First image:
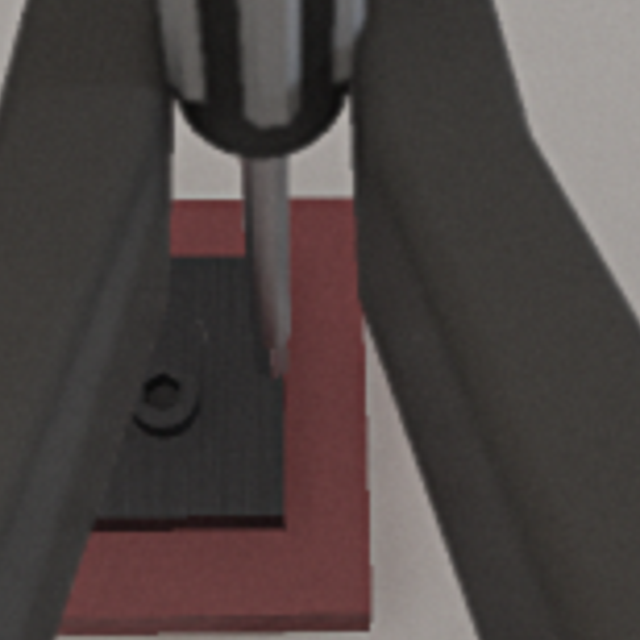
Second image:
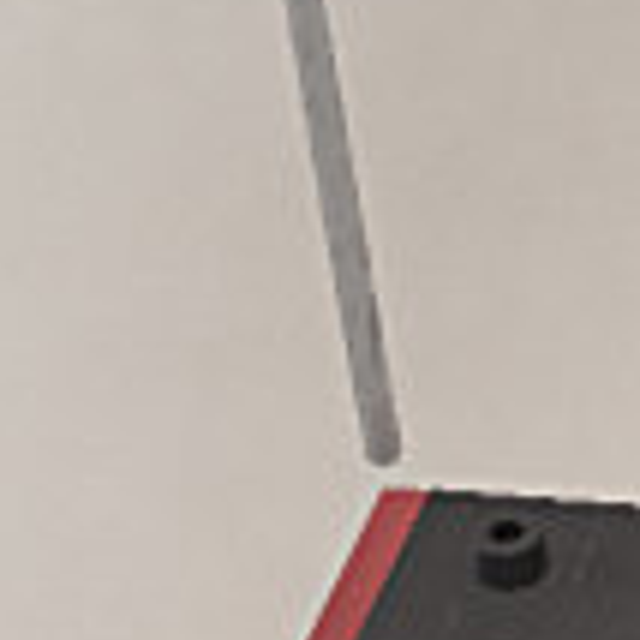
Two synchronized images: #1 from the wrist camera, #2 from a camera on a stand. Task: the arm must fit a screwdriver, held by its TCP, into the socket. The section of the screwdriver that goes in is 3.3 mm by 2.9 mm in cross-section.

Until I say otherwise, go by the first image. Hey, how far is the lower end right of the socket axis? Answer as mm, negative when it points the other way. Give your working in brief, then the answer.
Lower end at (271, 362), socket at (162, 392)
Gap along the axis ≈ 7.5 mm
Pushed straight in, it lands at (272, 384)
Its miss has a component of 110.3 px right
Scale that way ≈ 11.15 px/mm
Offset = 110.3 / 11.15 = 9.9 mm
So: 9.9
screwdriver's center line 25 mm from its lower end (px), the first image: (268, 275)
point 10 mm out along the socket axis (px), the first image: (155, 362)
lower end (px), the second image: (384, 457)
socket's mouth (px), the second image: (506, 531)
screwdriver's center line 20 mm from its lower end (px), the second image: (351, 266)
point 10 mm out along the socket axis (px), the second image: (491, 438)
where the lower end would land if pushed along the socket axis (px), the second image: (396, 526)
